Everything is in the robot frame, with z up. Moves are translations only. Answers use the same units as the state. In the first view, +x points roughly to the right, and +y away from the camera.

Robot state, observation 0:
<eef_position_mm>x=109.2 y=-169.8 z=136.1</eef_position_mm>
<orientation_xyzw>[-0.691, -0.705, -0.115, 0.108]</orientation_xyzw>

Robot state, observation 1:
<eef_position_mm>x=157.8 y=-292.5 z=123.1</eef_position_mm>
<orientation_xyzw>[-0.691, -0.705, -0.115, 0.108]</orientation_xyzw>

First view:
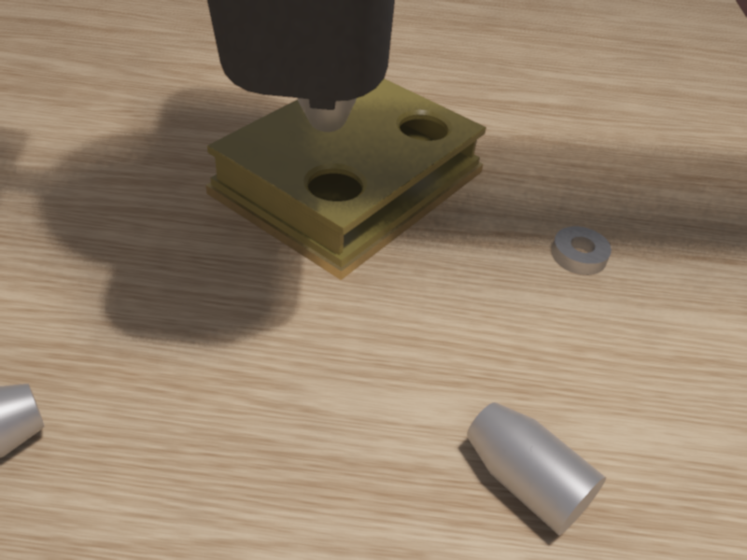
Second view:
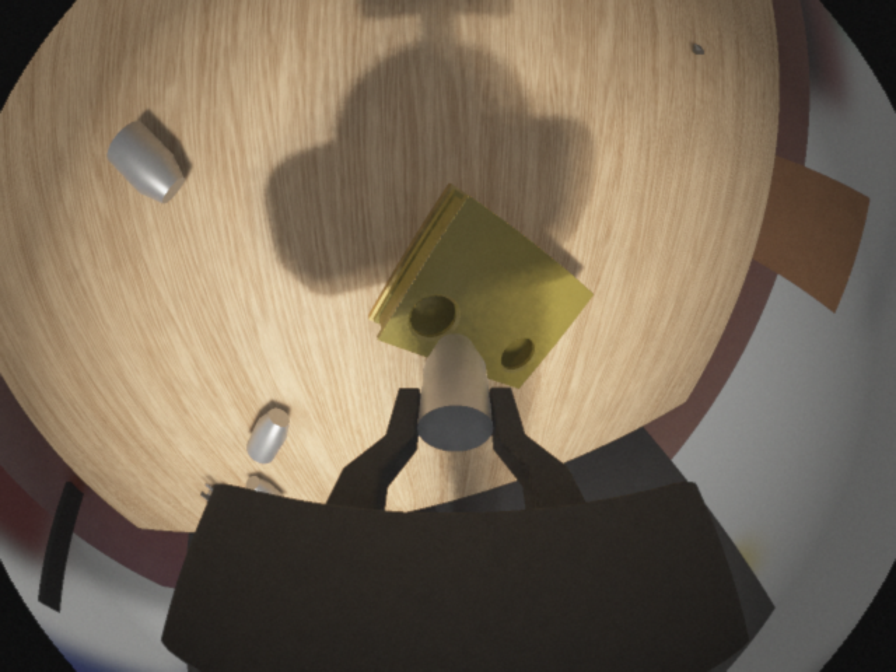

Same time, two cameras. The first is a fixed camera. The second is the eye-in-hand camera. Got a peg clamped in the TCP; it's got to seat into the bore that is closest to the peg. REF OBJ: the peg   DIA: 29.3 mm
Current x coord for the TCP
157.8 mm

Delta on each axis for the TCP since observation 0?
x=48.6 y=-122.7 z=-13.0

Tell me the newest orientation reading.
[-0.691, -0.705, -0.115, 0.108]

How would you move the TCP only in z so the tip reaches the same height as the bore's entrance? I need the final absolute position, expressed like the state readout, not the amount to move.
x=157.8 y=-292.5 z=83.3
